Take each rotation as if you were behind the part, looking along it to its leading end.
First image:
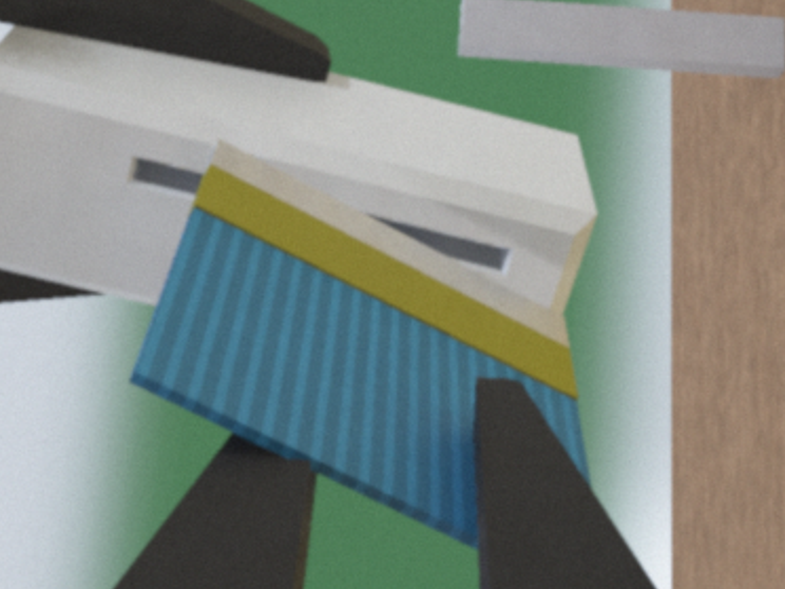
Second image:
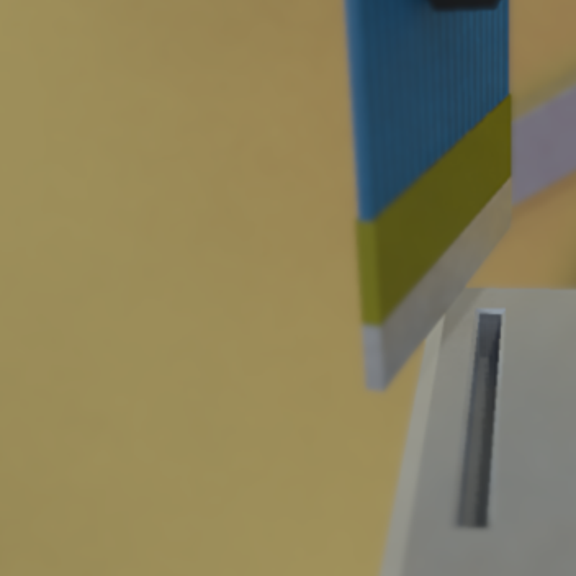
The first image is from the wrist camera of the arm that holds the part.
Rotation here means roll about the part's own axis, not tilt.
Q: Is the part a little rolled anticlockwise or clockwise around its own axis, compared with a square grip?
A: Clockwise
